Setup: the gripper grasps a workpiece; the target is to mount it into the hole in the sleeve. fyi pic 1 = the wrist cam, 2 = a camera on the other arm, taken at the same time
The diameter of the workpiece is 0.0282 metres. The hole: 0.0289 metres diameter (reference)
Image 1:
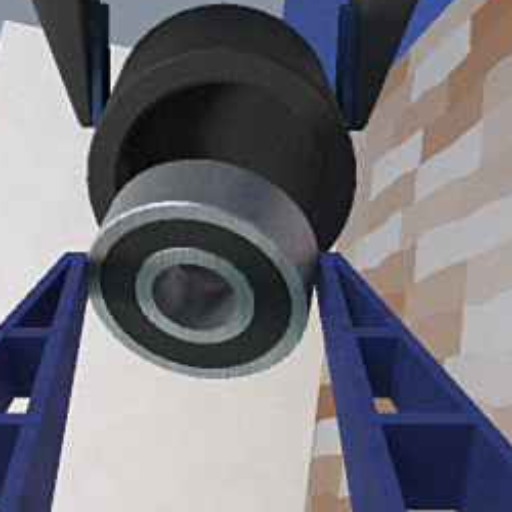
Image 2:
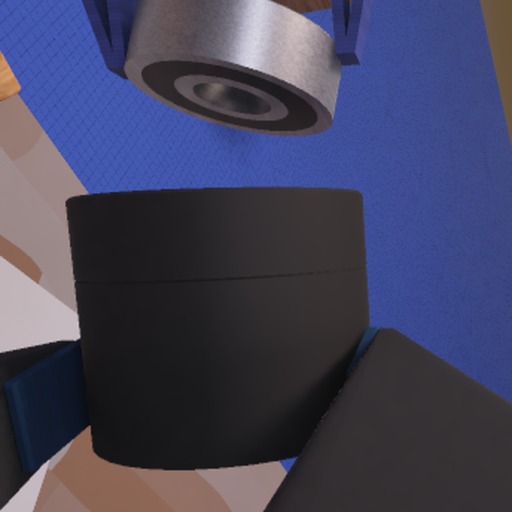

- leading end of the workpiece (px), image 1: (210, 251)
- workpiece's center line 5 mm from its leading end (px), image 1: (201, 276)
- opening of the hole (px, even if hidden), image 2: (221, 196)
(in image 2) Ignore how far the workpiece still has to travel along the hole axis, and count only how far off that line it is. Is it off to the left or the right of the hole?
right
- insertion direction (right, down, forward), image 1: [0.02, -0.41, 0.91]
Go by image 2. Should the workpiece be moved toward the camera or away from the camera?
toward the camera
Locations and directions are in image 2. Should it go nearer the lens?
Yes
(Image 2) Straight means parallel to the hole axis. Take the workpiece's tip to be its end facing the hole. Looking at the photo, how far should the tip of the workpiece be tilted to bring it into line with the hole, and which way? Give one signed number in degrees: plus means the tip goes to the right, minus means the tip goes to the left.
14°
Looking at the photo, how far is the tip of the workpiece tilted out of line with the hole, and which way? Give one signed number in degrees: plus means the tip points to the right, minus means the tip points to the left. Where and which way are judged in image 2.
-14°
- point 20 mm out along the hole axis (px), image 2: (208, 43)
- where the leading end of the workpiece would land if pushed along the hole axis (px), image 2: (239, 197)
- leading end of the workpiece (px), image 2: (232, 99)
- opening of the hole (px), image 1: (221, 183)
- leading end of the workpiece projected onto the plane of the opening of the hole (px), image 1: (211, 210)
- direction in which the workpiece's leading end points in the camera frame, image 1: [0.21, -0.58, 0.78]
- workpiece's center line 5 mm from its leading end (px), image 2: (238, 65)
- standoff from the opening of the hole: 13.5 mm
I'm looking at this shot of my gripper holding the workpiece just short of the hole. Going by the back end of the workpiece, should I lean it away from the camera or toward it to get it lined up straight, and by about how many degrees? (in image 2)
Toward the camera, 9°
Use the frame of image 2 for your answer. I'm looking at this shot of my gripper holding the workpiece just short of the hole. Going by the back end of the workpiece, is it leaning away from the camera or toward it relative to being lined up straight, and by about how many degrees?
Away from the camera, 9°
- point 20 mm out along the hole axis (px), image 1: (220, 244)
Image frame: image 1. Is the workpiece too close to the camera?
No.
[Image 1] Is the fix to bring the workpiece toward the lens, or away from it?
Toward the lens, 4.3 mm.
